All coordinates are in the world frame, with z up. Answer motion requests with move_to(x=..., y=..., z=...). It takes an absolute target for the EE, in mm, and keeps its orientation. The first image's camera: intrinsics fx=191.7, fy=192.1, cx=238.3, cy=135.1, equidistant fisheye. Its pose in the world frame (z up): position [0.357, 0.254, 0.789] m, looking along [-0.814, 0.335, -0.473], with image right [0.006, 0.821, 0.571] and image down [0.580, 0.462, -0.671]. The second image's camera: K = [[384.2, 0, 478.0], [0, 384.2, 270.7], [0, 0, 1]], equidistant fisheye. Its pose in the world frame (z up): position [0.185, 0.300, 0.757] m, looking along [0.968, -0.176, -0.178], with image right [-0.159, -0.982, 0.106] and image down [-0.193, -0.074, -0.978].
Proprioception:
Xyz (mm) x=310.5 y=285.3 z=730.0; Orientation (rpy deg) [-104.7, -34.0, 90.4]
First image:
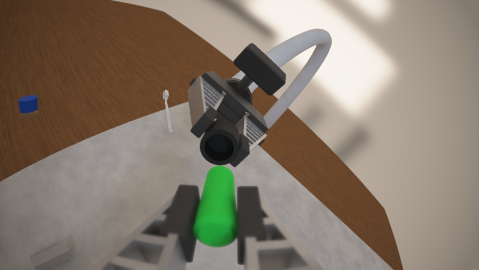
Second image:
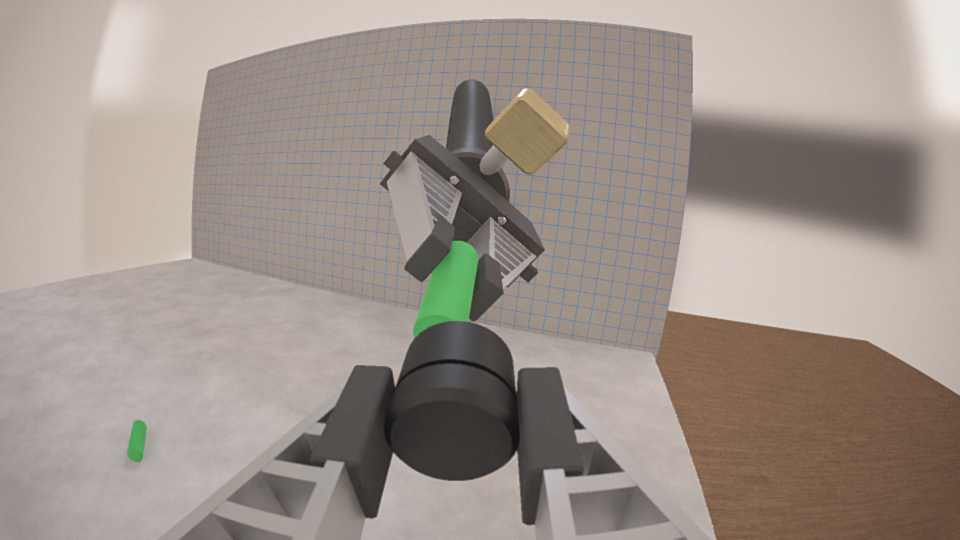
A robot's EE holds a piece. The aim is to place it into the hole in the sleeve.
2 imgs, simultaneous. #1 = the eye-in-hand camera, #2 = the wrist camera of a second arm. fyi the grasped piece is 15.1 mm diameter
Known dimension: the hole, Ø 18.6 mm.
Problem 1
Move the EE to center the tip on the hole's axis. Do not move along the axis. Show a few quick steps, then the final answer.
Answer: Now at x=310.5 y=285.3 z=730.0
Move by x=-2.2 y=-6.6 z=5.5
x: 310.5 - 2.2 = 308.3
y: 285.3 - 6.6 = 278.7
z: 730.0 + 5.5 = 735.5
So: move_to(x=308.3, y=278.7, z=735.5)
